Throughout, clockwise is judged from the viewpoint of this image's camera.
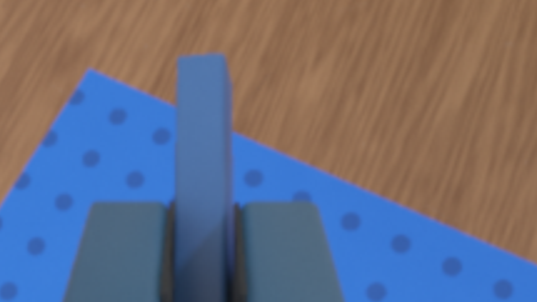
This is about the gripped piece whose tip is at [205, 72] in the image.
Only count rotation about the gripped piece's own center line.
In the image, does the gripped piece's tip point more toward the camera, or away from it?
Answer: away
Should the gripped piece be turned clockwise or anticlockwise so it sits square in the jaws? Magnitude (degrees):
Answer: clockwise, 9°
